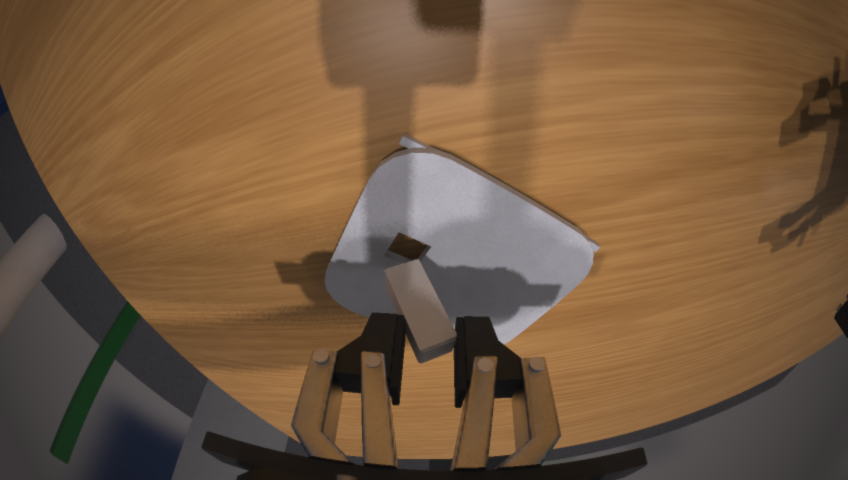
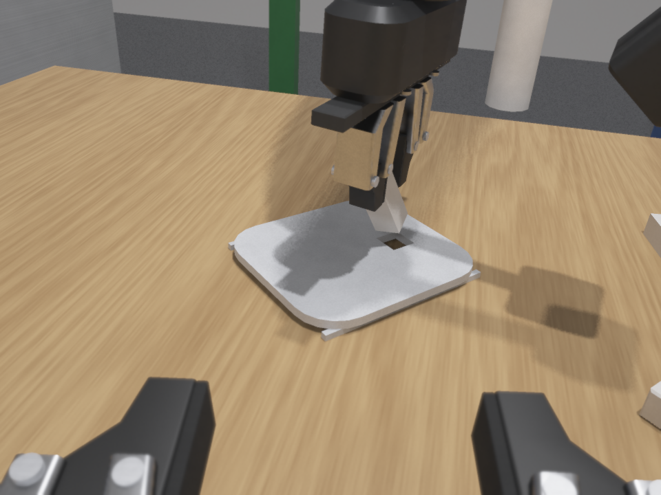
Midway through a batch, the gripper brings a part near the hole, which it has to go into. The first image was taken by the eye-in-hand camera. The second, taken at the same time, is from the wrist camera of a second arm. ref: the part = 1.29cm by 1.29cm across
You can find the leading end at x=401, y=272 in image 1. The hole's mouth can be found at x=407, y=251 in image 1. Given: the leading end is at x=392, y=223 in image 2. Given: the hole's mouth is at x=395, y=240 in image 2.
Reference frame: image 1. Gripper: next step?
Swing the part's back end 27.9° left and 9.1° toward the camera, pivoting on its leading end. Twist it 27.3° clockwise, as seen from its back end. Move the part 1.1 mm right and 3.4 mm toward the camera. Then push it straight in.

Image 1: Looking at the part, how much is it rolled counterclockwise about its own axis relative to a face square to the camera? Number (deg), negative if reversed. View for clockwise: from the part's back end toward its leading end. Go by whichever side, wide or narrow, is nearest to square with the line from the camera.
-12.8
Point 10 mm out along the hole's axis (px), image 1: x=404, y=269
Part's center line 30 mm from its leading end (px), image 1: x=434, y=343
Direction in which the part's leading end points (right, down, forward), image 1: [-0.39, -0.73, 0.56]
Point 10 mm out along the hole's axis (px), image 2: x=397, y=223
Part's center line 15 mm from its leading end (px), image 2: x=383, y=203
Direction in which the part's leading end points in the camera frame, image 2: [0.34, 0.61, 0.72]
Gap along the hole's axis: 8.3 mm
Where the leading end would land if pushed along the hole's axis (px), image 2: x=390, y=237
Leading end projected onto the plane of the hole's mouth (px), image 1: x=403, y=257
